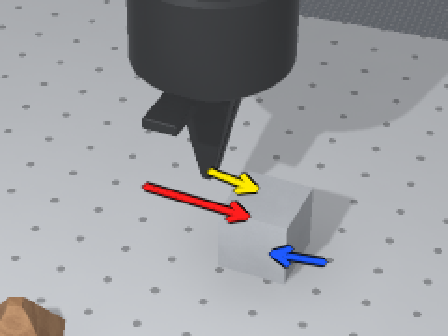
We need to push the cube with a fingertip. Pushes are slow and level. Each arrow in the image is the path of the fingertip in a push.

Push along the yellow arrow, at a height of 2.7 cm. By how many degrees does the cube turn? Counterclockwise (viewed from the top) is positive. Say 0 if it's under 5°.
-10
